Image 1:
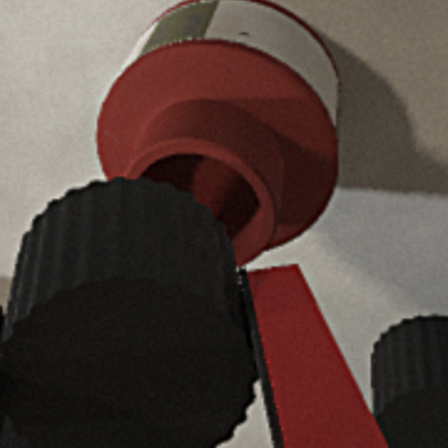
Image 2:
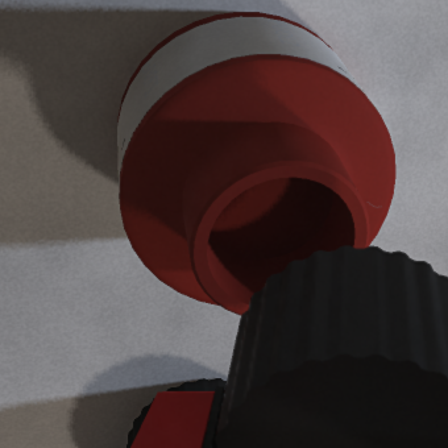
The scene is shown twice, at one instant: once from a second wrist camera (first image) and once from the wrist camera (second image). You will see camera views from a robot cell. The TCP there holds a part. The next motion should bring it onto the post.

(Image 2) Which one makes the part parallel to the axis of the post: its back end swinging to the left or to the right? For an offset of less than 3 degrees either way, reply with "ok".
right

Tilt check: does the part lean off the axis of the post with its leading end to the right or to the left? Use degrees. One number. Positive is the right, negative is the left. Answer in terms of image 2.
15

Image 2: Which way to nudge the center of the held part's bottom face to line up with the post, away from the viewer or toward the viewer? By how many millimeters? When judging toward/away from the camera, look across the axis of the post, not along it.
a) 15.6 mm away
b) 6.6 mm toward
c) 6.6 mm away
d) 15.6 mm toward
b

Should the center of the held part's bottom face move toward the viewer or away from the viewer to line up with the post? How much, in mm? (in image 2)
toward, 6.6 mm

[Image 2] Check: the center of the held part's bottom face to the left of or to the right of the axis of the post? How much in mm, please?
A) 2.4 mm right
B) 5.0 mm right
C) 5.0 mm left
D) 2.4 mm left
B

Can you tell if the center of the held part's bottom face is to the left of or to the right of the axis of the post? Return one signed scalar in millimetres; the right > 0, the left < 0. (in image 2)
5.0

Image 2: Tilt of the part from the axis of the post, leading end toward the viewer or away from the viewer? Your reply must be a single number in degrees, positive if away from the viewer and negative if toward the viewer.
6
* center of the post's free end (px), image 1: [196, 209]
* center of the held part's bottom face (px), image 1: [126, 270]
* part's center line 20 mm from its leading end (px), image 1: [126, 366]
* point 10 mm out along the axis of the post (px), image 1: [185, 243]
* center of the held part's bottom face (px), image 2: [358, 351]
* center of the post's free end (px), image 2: [282, 244]
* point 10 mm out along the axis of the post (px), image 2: [294, 278]
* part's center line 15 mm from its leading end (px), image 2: [358, 427]
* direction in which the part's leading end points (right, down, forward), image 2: [0.00, -0.34, 0.94]
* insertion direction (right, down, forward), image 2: [-0.27, -0.35, 0.90]
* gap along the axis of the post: 23.3 mm
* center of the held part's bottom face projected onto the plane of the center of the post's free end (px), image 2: [322, 263]
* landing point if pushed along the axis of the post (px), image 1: [158, 187]
